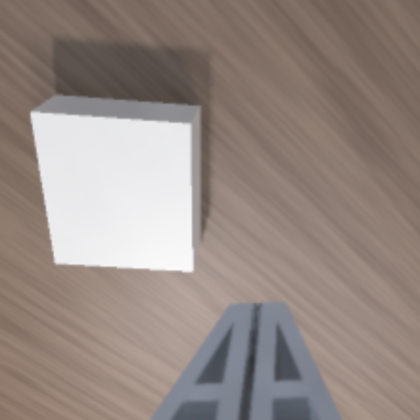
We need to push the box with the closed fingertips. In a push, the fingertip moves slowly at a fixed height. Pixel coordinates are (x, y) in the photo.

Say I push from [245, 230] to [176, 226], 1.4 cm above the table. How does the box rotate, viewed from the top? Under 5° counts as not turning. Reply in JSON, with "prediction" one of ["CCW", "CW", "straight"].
{"prediction": "CW"}

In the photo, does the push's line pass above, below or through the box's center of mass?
Below it

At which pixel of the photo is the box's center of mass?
[126, 186]
